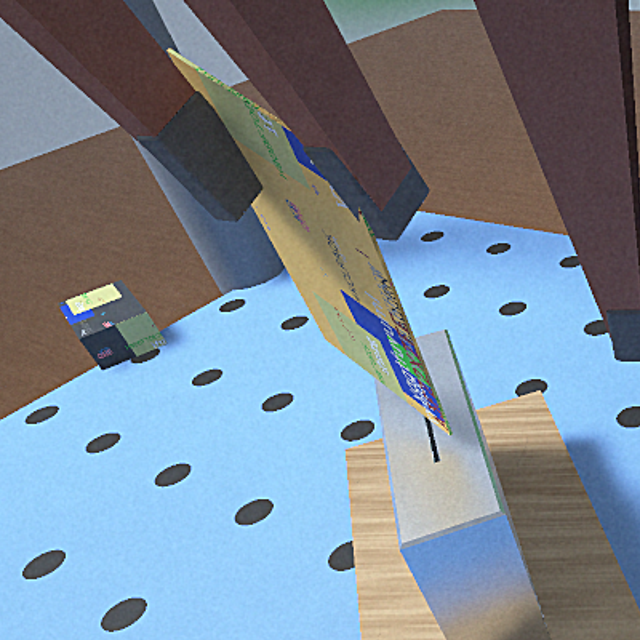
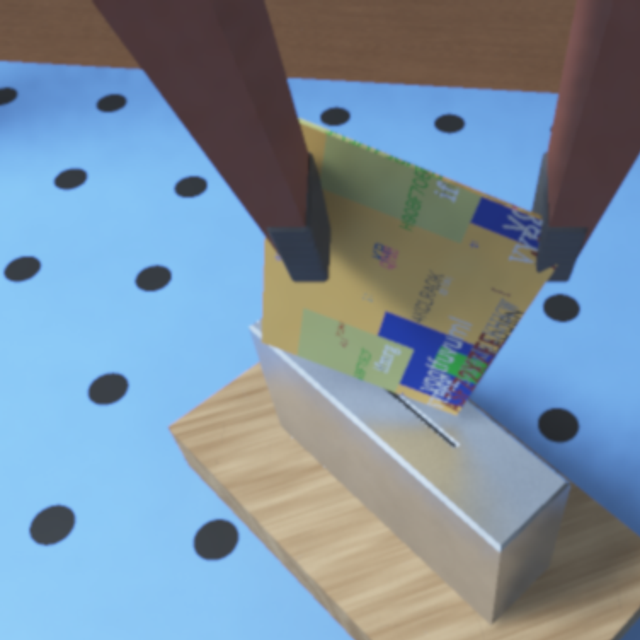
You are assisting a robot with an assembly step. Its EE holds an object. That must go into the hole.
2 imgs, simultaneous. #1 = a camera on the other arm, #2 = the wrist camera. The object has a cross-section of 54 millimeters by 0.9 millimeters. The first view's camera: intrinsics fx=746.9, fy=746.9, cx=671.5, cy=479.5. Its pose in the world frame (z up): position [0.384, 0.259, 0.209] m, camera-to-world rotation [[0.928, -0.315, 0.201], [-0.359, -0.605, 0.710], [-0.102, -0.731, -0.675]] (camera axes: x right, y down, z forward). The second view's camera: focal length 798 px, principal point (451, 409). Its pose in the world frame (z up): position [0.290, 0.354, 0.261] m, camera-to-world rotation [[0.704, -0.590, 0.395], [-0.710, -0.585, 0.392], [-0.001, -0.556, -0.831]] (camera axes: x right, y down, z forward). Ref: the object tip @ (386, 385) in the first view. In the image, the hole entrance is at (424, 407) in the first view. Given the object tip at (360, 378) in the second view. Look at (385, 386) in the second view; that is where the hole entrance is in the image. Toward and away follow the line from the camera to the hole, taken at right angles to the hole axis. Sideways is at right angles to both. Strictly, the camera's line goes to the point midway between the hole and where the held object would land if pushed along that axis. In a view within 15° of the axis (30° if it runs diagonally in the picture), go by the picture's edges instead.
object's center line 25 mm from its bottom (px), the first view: (357, 325)
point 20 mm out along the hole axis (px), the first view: (401, 351)
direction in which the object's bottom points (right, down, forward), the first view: [-0.03, 0.51, 0.86]
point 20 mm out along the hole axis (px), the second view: (379, 340)
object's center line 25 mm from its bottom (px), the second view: (374, 336)
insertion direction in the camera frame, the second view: [0.00, 0.56, 0.83]
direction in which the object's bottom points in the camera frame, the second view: [-0.23, 0.36, 0.91]
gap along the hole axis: 10.6 mm
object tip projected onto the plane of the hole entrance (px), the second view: (364, 401)
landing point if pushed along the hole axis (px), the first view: (399, 414)
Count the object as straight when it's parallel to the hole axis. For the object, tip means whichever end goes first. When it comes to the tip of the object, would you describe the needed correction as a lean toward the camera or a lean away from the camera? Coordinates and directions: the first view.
Toward
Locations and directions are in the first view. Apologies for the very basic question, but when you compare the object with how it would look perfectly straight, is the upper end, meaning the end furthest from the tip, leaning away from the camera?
No
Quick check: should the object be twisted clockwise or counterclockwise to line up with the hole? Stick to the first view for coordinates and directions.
clockwise
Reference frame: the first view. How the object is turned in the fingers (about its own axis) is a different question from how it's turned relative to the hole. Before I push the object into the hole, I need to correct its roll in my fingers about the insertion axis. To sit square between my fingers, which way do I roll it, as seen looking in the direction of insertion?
Counterclockwise
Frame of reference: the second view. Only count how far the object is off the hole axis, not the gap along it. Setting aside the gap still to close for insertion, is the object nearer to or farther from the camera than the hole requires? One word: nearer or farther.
nearer
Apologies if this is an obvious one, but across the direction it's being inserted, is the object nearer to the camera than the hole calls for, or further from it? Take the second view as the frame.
nearer
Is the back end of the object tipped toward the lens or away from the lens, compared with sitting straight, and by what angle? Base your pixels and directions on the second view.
Toward the lens, 14°
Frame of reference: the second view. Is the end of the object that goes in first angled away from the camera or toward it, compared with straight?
away
